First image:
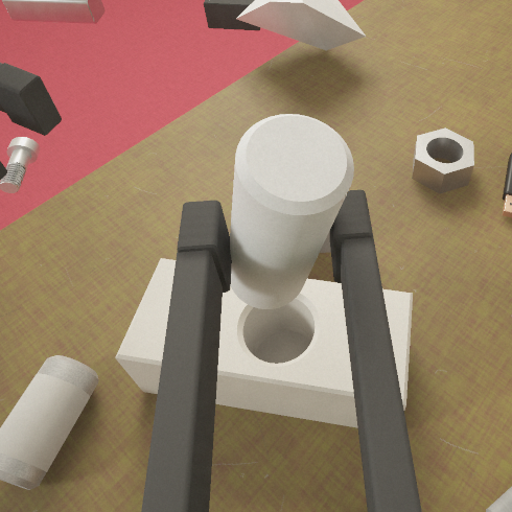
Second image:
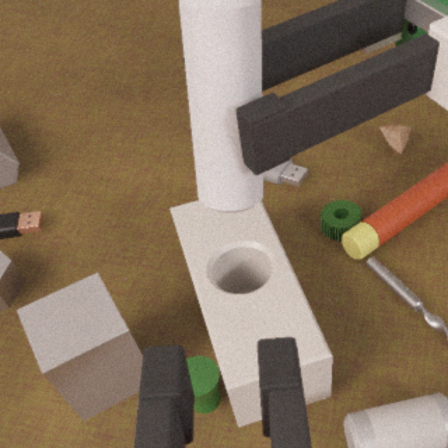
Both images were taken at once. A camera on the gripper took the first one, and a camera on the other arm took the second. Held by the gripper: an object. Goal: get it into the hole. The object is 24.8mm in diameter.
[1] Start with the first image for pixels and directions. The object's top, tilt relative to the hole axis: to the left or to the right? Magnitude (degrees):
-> 9 deg right
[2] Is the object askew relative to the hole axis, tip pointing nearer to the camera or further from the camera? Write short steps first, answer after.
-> Tip at (267, 272)
50 mm back along its center line: (286, 199)
If it were straight, that would be at (246, 165)
The difference has a component of 35.2 px nearer to the camera
At about 3.1 px/mm, that's 35.2 / 3.1 = 11.4 mm
Its top leans asin(11.4 / 50) = 13° that way, so its tip points further from the camera
Answer: Further
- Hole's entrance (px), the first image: (278, 325)
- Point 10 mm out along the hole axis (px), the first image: (276, 313)
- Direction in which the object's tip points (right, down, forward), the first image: [-0.20, 0.50, 0.84]
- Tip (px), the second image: (231, 199)
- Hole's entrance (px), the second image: (241, 266)
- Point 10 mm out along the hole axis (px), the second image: (238, 251)
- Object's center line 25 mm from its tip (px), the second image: (227, 135)
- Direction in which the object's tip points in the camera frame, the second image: [-0.01, 0.76, 0.65]
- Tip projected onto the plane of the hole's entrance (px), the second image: (243, 266)
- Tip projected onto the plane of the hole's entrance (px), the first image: (277, 327)
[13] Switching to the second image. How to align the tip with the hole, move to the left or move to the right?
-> Left
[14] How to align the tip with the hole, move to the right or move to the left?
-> Left
